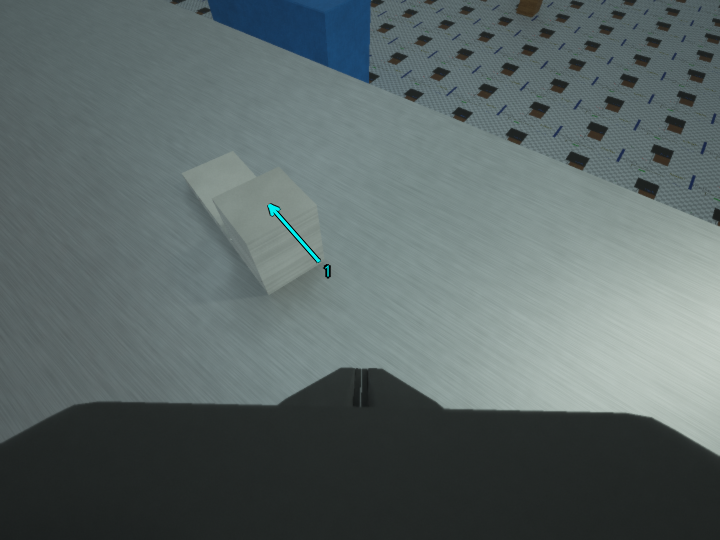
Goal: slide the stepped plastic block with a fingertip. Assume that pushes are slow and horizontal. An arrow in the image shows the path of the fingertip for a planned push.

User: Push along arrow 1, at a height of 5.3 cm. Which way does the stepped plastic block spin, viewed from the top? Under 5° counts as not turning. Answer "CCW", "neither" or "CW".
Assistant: neither
